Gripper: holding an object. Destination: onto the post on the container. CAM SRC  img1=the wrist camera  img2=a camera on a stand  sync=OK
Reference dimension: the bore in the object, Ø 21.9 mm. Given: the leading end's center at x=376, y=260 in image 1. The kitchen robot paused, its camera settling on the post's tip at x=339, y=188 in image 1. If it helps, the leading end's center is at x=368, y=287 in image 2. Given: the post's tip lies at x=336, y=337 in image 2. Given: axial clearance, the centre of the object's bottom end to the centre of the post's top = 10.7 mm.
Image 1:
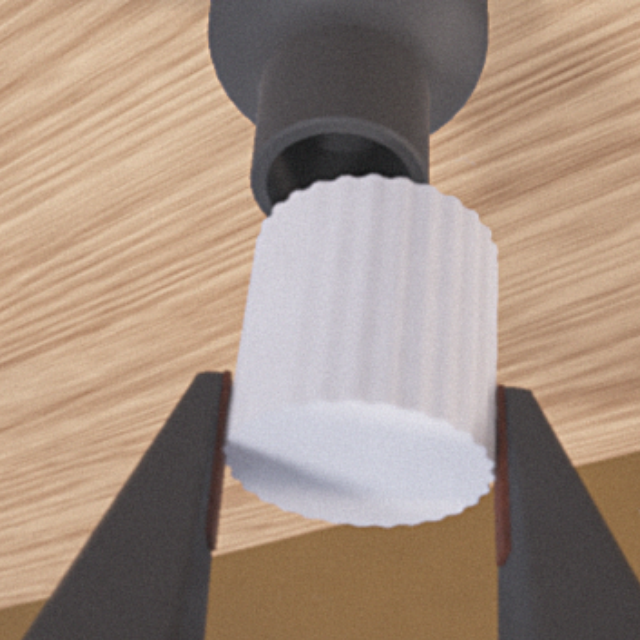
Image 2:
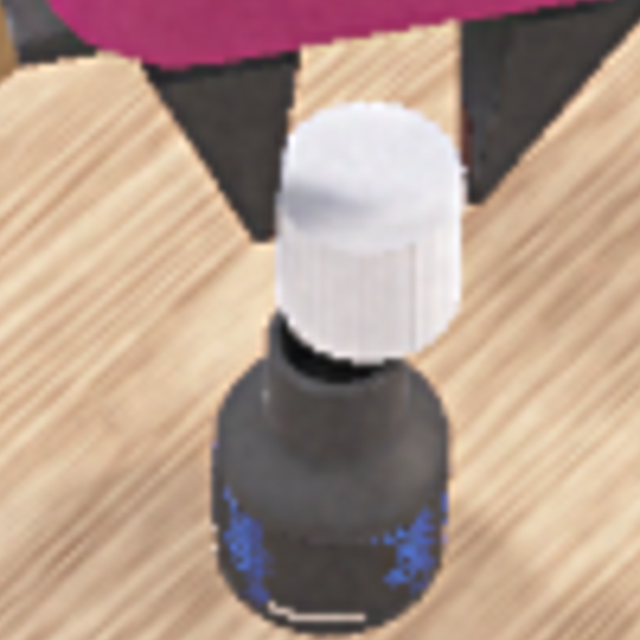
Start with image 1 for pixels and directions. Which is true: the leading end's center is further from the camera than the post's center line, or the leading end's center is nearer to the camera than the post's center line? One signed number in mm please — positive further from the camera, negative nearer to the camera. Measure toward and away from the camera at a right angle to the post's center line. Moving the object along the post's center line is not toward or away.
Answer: 0.1

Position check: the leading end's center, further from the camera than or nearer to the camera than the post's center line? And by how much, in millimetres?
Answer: Further, 0.1 mm

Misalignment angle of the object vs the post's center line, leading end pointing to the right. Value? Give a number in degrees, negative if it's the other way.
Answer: 2

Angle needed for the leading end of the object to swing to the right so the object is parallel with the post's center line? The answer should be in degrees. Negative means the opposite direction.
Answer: -2

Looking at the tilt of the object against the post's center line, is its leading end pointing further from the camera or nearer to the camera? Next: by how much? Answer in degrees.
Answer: Nearer, 2°

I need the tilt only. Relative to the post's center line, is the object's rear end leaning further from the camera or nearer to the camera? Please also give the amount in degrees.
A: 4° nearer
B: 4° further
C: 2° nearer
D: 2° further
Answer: D
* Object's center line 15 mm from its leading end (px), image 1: x=366, y=371
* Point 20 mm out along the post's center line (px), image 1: x=331, y=323
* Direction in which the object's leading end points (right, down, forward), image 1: [0.09, -0.87, 0.48]
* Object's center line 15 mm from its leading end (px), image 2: x=368, y=226
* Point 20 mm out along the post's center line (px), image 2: x=339, y=253
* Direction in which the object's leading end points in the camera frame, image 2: [0.00, 0.56, 0.83]
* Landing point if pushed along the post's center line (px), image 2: x=366, y=331
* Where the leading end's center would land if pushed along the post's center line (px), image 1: x=378, y=190
